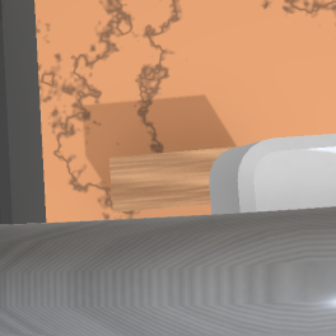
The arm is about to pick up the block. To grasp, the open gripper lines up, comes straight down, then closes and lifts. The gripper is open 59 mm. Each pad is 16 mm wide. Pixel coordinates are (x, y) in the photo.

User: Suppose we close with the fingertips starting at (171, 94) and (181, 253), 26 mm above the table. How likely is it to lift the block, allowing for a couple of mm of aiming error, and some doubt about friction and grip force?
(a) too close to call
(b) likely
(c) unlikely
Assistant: a
